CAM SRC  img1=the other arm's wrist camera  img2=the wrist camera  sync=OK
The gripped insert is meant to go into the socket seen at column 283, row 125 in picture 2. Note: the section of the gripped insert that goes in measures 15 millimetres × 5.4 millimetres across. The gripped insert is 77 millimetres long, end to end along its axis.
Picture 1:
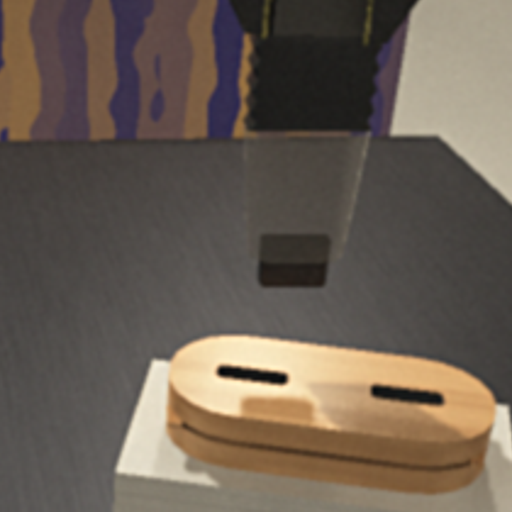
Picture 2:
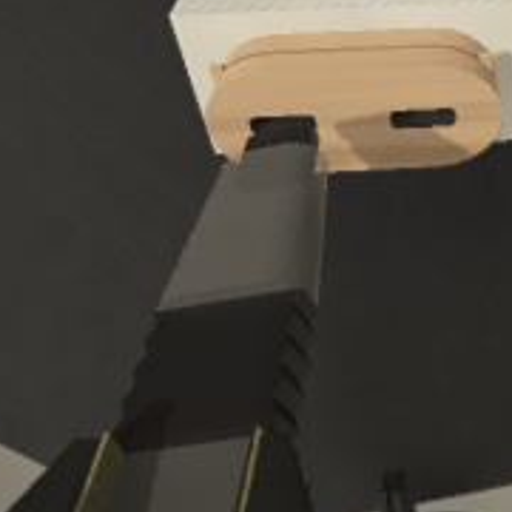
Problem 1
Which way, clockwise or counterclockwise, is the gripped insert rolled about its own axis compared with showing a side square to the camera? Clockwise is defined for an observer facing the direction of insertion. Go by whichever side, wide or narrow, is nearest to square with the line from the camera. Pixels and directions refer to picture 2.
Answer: counterclockwise
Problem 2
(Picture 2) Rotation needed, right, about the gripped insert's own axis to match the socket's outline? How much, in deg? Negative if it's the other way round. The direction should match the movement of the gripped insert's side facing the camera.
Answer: +14
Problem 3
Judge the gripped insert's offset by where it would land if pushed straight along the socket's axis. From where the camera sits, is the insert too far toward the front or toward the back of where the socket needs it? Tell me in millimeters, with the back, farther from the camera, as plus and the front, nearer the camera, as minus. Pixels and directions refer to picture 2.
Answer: -15.4 mm
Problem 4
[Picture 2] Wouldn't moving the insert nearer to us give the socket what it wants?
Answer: No
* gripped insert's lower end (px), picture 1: (291, 282)
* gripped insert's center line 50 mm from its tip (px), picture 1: (314, 51)
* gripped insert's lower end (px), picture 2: (284, 137)
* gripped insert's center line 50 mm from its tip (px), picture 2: (208, 422)
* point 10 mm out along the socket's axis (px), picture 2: (275, 159)
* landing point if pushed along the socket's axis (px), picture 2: (297, 81)
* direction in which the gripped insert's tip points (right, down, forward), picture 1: [-0.03, 0.82, 0.57]
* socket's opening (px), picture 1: (252, 374)
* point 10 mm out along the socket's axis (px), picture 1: (257, 334)
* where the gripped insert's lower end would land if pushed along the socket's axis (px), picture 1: (282, 347)
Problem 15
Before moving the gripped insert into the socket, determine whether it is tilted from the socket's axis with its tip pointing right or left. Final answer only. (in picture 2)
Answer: right
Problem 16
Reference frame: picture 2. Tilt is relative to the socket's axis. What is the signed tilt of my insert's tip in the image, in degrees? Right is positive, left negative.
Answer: 2°
